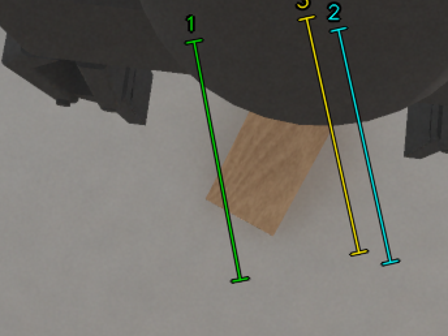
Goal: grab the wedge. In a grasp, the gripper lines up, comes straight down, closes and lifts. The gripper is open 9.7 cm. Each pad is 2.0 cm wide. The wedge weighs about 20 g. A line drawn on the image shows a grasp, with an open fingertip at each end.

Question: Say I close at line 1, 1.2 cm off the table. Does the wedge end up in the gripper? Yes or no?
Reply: No
